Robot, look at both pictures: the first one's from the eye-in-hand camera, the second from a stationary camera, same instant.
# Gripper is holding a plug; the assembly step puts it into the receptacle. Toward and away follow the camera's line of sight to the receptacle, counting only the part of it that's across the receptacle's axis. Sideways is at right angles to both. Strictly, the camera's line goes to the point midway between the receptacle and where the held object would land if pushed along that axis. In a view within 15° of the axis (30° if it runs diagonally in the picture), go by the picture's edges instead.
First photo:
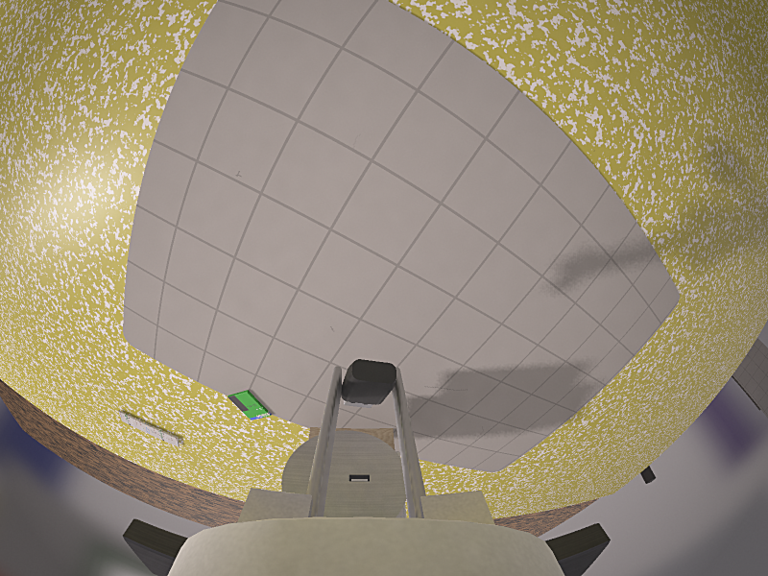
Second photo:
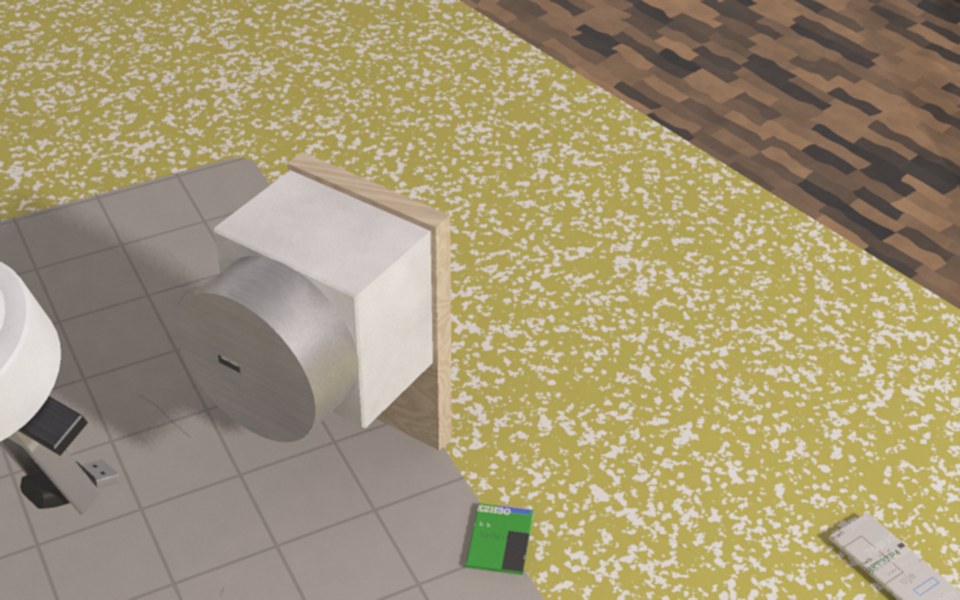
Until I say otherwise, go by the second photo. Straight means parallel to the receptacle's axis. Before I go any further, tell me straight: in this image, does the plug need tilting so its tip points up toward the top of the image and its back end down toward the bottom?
Yes
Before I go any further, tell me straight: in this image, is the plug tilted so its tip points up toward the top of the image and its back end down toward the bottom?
No
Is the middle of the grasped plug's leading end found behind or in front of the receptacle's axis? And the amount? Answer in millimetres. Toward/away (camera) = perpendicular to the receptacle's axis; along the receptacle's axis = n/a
Behind, 2 mm
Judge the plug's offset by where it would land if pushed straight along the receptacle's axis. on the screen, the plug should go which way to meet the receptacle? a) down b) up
b
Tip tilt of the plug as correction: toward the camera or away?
As correction, the tip should be tilted 11° toward the camera.
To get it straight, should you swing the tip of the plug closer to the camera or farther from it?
closer
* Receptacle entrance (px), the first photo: x=359, y=478
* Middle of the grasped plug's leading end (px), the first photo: x=357, y=402
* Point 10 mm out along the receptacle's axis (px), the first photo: x=359, y=470
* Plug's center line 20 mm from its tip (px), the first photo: x=366, y=386
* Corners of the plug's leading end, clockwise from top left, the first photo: x=344, y=395, x=371, y=398, x=370, y=408, x=343, y=405
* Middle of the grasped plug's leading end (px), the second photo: x=110, y=471
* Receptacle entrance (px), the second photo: x=229, y=363
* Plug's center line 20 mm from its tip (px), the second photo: x=66, y=483
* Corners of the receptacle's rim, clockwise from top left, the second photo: x=217, y=354, x=239, y=365, x=240, y=373, x=218, y=362
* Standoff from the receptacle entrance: 71 mm
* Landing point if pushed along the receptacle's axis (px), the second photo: x=229, y=369
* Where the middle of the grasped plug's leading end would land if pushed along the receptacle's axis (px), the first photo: x=359, y=473
